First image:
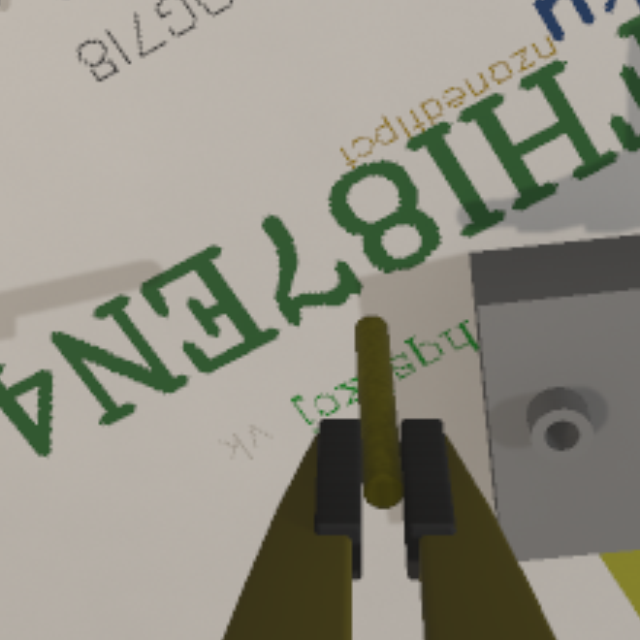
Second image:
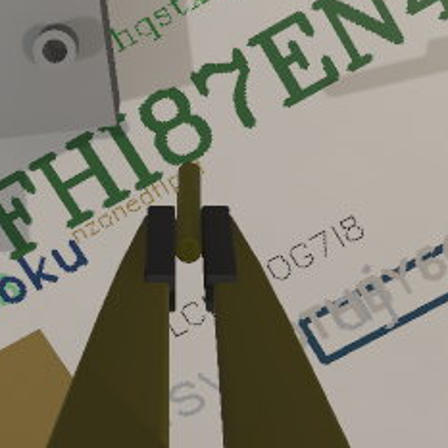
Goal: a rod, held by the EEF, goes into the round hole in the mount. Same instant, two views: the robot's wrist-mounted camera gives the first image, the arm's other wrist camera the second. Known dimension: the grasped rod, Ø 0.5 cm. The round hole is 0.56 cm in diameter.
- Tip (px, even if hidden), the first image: x=371, y=328
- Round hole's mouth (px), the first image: x=562, y=435
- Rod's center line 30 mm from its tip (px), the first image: x=380, y=450
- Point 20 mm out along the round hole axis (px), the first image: x=580, y=516
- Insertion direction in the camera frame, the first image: [0.00, -0.37, 0.93]
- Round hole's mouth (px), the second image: x=54, y=51
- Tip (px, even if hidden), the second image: x=189, y=171
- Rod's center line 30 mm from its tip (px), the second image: x=188, y=230
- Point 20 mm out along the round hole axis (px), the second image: x=43, y=76
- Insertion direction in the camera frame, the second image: [0.00, -0.20, 0.98]
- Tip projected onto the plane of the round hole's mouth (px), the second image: x=188, y=156
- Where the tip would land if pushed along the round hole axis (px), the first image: x=370, y=296

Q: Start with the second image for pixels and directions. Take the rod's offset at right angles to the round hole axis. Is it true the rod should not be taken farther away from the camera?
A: Yes

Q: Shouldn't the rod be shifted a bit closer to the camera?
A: Yes

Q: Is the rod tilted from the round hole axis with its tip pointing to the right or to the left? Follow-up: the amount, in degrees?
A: Right, 1°
